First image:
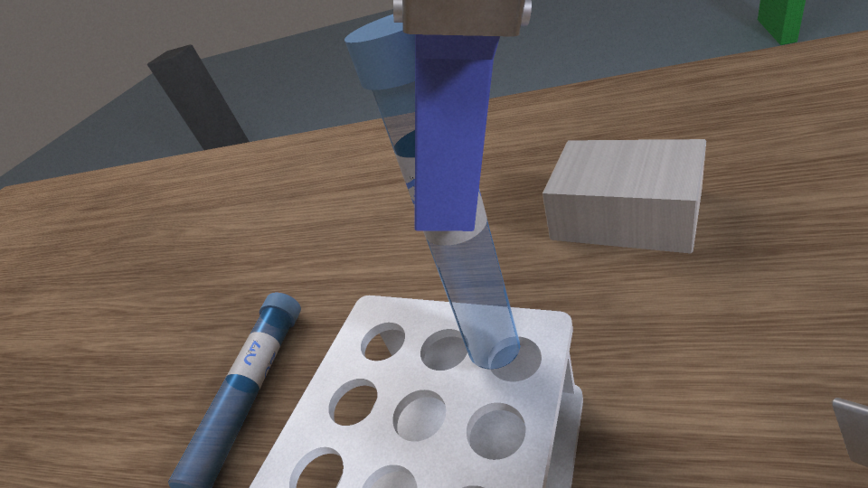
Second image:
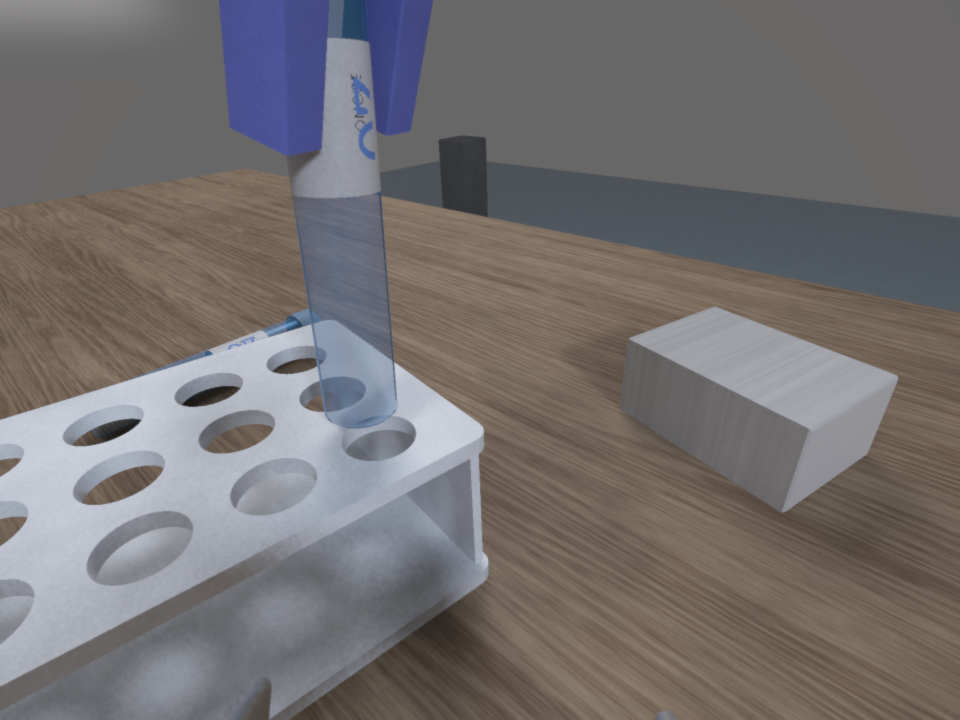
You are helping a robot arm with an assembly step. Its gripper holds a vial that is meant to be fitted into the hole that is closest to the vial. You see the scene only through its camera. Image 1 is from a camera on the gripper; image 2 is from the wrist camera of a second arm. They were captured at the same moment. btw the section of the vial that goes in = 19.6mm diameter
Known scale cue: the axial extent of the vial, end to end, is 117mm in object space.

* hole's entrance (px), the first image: (514,358)
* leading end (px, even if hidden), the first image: (494,349)
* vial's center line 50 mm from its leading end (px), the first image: (461,245)
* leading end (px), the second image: (361,410)
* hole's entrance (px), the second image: (379,436)
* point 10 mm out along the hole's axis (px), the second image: (374,406)
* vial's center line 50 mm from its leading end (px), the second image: (340,226)
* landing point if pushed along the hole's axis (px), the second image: (364,427)
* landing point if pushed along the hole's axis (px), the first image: (497,358)

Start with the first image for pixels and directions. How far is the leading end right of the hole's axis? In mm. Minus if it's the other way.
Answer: -6.2

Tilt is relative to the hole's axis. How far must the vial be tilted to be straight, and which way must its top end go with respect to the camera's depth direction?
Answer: 4 degrees, top end toward the camera

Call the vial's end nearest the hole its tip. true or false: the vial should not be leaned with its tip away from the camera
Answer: false

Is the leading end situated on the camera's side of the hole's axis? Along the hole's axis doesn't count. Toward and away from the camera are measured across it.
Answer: no

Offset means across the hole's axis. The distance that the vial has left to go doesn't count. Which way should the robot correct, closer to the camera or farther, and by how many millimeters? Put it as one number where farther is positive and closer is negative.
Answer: -2.1 mm
